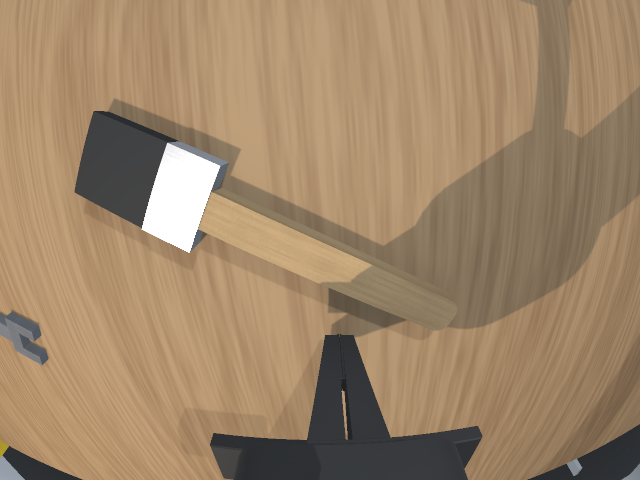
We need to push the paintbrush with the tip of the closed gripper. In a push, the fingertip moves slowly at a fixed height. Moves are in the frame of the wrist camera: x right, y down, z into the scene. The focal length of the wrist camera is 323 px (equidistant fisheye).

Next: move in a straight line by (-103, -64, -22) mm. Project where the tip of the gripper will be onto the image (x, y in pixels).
(128, 214)

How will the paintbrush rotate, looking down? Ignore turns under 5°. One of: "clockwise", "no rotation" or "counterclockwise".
no rotation
